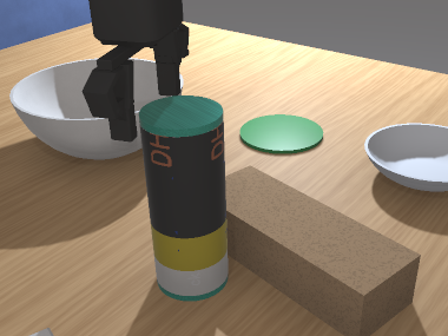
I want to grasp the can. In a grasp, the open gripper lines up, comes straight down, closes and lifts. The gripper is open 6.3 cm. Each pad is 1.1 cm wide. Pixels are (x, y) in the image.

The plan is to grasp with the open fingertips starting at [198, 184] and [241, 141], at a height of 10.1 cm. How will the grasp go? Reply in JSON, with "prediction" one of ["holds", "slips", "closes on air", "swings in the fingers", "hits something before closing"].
{"prediction": "slips"}
